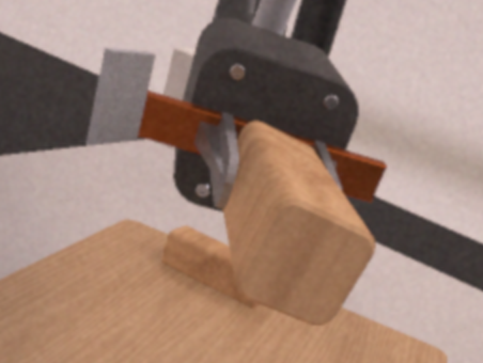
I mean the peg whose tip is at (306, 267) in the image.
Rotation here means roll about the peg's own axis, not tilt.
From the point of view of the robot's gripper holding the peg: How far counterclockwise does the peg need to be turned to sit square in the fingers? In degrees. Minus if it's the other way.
-10

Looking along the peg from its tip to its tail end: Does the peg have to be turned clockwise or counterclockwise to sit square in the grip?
Counterclockwise

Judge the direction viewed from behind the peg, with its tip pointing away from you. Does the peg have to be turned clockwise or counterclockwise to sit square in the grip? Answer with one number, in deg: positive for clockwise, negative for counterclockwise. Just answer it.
10

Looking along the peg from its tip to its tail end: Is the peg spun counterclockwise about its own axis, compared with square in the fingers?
No
